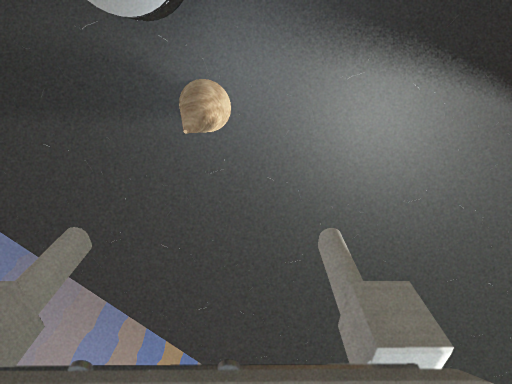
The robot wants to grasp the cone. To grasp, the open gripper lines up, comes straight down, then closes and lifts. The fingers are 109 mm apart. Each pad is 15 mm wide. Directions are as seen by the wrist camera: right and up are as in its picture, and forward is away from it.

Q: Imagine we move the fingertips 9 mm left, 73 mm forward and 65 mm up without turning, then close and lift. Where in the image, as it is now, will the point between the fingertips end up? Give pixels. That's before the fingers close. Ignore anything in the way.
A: (212, 136)

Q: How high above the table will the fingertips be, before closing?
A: 61 mm

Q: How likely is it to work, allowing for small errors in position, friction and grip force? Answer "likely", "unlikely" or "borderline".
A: unlikely

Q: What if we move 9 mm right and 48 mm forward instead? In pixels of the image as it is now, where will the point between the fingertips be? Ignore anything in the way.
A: (232, 225)

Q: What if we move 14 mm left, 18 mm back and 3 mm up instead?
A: (162, 239)
